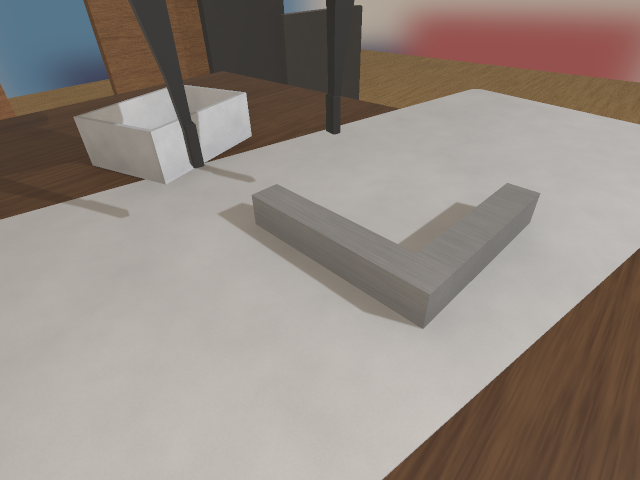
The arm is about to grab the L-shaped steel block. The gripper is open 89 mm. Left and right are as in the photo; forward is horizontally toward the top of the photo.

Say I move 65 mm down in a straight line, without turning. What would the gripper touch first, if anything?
The table
